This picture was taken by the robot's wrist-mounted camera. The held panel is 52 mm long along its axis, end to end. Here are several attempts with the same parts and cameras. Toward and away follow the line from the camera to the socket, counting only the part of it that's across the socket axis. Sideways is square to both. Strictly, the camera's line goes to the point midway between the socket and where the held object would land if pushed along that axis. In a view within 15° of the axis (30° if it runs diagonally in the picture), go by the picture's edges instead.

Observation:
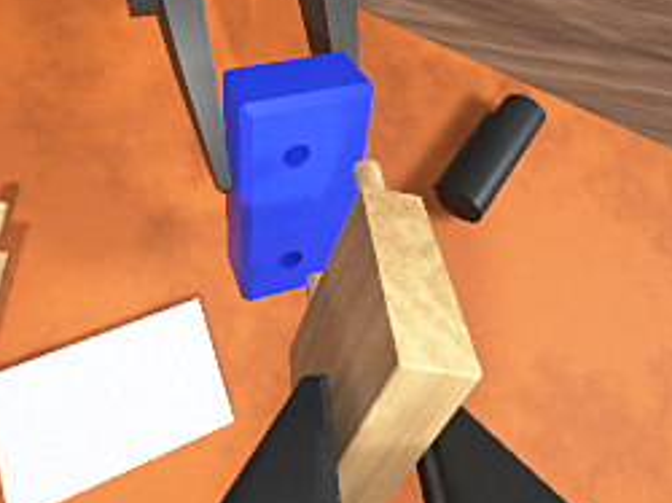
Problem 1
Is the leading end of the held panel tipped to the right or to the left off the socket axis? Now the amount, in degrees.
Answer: Right, 16°

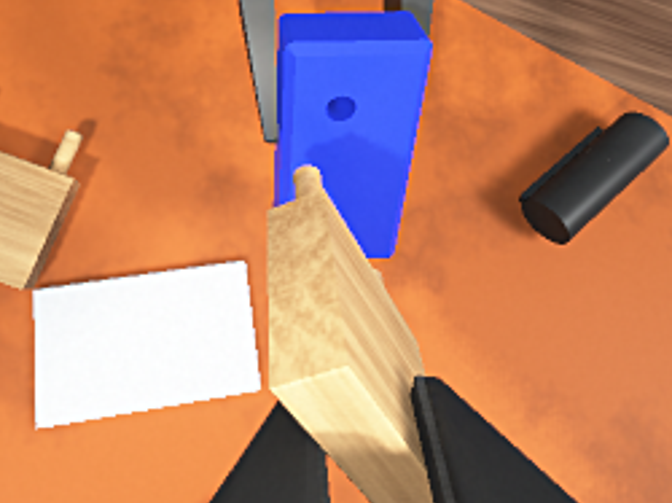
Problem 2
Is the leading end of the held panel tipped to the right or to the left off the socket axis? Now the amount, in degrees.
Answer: Right, 3°

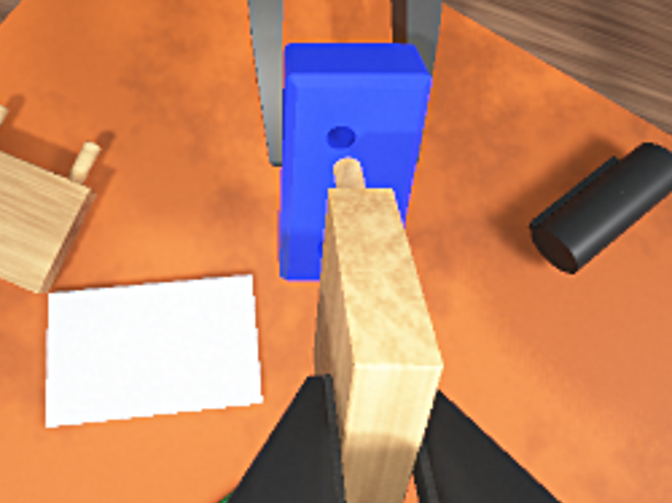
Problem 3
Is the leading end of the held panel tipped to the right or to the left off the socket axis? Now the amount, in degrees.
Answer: 0°

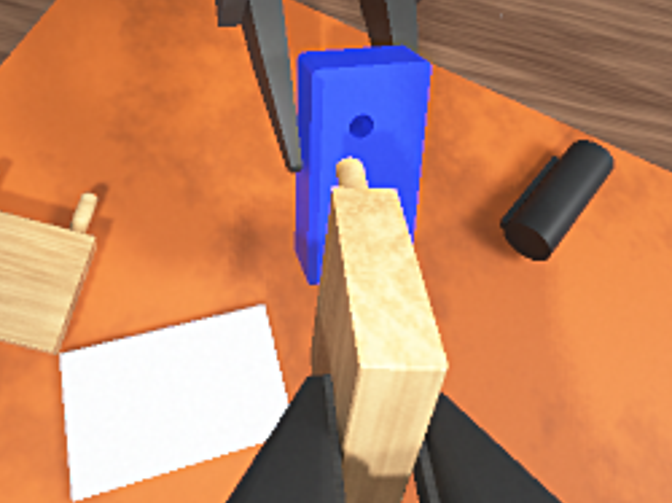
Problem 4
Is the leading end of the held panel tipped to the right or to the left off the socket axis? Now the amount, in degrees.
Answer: Right, 15°

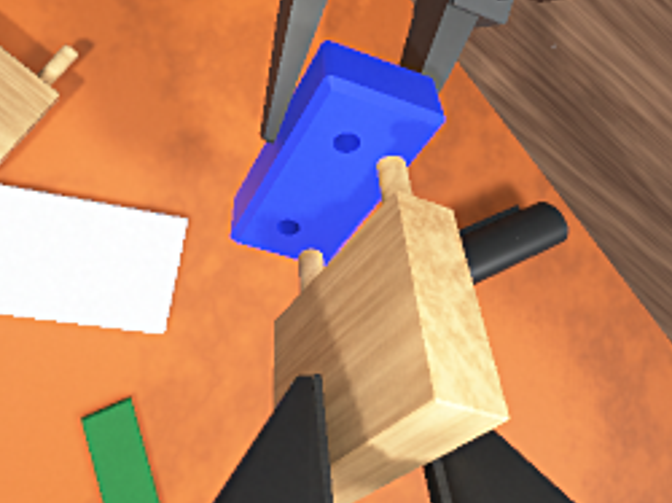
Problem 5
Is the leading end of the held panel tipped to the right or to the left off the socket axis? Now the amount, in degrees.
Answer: 0°

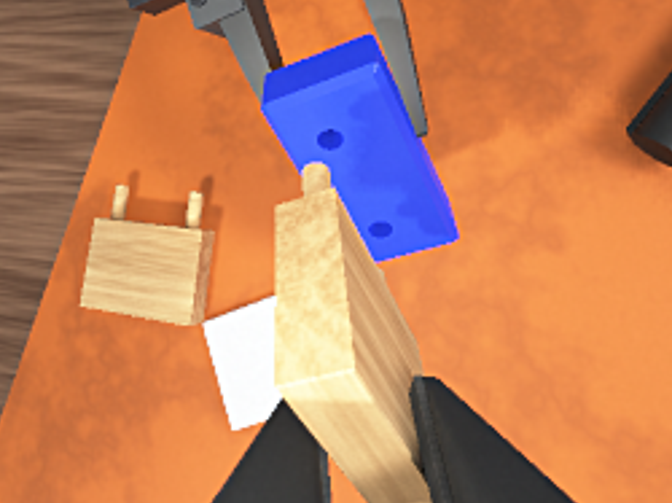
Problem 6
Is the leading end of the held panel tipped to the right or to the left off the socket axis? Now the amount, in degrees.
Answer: Left, 2°

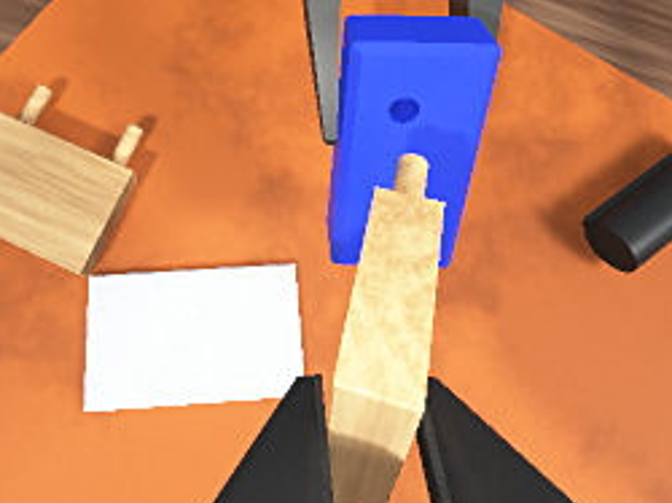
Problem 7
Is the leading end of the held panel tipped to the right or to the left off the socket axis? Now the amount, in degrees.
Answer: Right, 18°

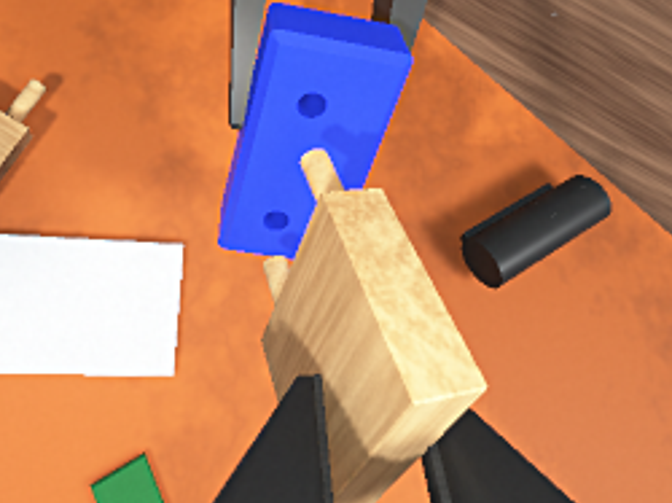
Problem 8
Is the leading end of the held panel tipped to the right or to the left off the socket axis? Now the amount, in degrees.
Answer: Left, 14°
